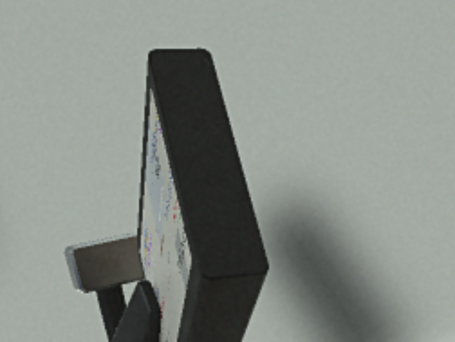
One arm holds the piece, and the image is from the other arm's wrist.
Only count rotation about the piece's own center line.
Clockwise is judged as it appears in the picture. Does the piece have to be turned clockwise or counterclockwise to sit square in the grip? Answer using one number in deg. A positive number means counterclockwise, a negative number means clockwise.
+8.3
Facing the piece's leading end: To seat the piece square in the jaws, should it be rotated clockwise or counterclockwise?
Counterclockwise
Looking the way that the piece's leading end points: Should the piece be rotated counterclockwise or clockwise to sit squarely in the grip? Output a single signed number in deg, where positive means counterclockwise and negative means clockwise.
-8.3
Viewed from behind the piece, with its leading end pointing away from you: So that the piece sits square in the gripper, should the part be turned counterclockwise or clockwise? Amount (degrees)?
Clockwise, 8.3°
